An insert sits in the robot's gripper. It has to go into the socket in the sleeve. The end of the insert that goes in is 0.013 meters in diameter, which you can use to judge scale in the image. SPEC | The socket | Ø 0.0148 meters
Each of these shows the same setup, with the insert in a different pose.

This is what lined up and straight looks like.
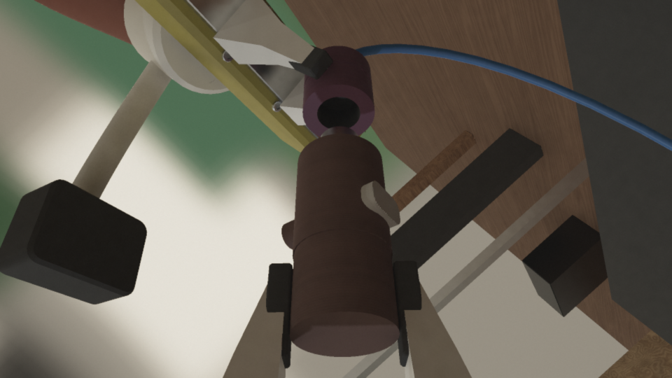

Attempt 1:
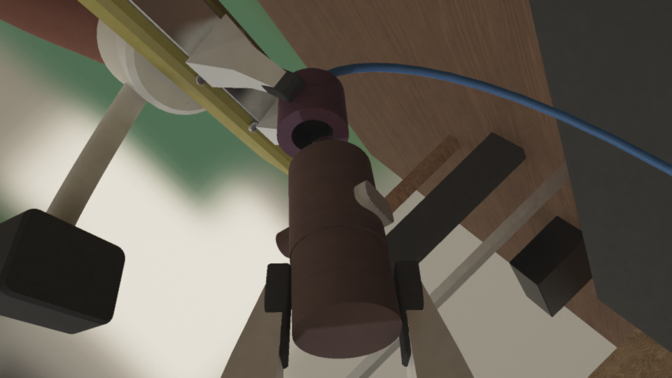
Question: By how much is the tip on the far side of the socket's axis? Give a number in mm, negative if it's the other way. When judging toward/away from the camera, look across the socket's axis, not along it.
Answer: -1

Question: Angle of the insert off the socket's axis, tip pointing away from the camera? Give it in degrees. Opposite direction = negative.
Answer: 4

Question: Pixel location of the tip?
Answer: (327, 150)

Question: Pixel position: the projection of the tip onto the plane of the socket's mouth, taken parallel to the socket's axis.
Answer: (326, 134)

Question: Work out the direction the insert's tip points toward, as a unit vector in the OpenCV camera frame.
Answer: [-0.08, -0.69, 0.72]
